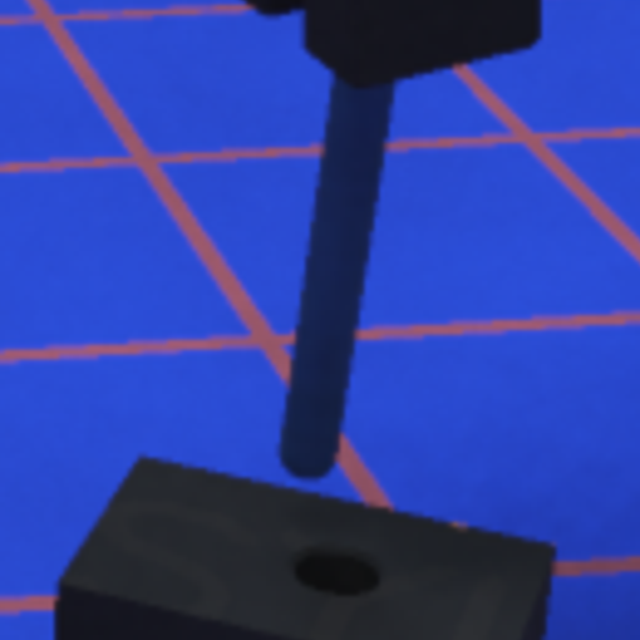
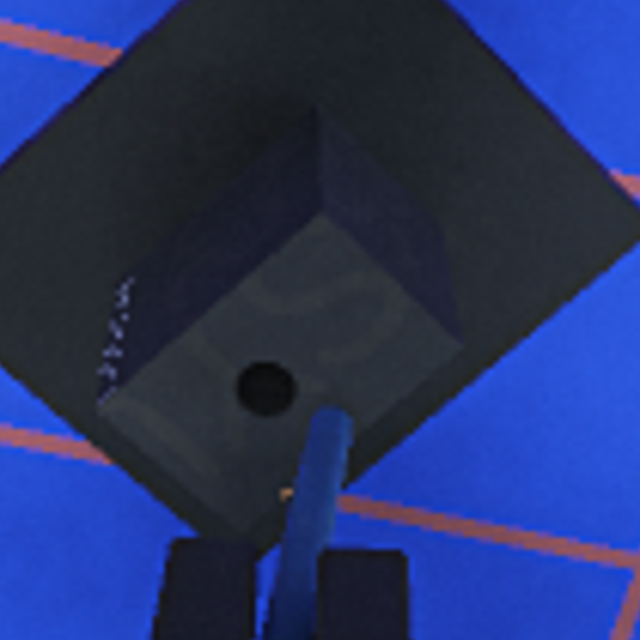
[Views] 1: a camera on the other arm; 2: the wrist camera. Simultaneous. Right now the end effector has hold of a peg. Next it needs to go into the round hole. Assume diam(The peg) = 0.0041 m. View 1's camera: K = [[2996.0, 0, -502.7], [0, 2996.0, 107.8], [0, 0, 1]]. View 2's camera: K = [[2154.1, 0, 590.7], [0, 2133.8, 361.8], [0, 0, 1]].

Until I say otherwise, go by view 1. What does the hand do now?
Tilt the peg's back end 3° left and 6° to the far side, pivoting on its tip. Move the peg 2.8 mm right and 5.9 mm to the near side. Then push it straight in.
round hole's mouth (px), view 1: [337, 569]
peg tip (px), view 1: [304, 475]
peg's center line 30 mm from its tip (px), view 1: [359, 108]
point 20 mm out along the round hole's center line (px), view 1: [361, 313]
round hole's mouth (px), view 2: [265, 391]
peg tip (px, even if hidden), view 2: [332, 418]
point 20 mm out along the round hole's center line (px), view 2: [263, 490]
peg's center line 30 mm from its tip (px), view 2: [299, 574]
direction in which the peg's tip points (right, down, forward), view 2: [-0.02, -0.41, 0.91]
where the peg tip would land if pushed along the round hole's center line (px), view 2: [331, 400]
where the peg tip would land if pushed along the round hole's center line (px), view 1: [300, 522]
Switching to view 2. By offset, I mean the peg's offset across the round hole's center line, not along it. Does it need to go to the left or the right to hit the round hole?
left
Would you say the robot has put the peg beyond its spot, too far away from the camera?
Yes
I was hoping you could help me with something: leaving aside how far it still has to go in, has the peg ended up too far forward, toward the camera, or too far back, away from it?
back
